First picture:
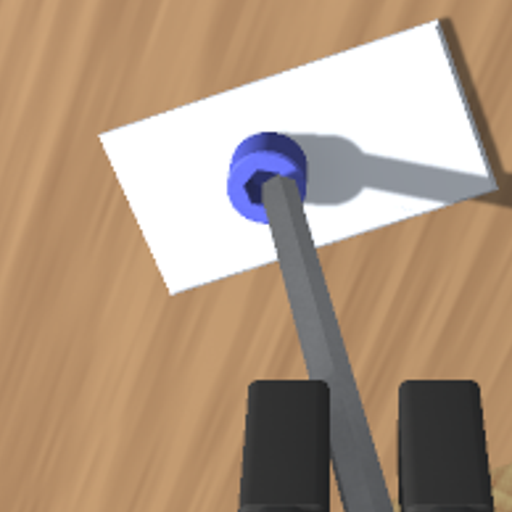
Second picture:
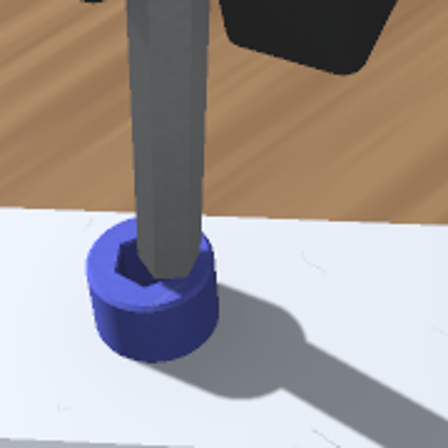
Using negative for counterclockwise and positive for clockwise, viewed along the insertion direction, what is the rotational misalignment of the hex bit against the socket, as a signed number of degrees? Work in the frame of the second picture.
+20°
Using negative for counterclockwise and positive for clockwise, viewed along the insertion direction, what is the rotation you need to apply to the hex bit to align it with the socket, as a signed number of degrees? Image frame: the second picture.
-20°
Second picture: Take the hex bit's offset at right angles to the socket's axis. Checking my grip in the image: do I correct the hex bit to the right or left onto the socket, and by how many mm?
Left, 2 mm
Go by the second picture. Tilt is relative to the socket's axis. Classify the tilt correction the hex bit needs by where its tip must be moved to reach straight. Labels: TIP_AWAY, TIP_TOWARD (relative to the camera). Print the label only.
TIP_TOWARD
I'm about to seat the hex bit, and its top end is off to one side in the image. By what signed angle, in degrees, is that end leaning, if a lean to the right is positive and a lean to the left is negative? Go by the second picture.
3°
